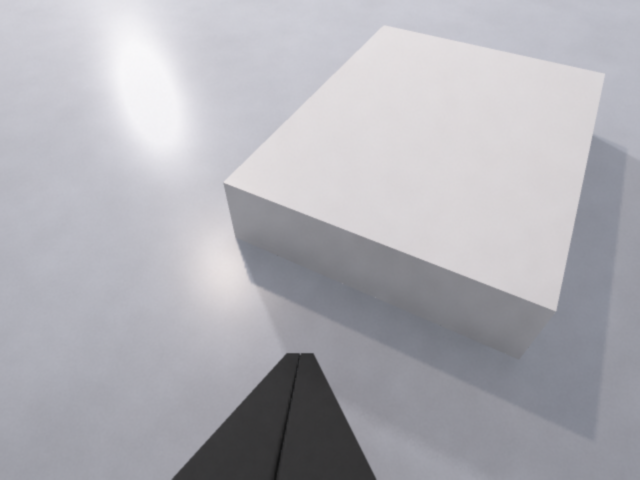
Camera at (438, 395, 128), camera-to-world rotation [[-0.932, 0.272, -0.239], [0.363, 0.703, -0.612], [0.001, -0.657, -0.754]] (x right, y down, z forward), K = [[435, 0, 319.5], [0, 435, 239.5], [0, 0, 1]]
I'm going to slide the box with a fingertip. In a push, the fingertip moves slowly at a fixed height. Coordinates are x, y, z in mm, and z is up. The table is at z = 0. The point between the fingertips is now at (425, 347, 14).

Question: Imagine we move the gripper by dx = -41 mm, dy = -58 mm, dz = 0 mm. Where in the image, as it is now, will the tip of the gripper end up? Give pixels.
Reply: (351, 202)

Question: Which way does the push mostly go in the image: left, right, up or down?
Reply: up

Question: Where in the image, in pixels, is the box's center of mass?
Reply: (434, 149)

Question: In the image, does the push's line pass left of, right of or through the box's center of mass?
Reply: Left of it

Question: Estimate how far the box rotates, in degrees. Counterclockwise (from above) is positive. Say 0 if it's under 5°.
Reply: -8
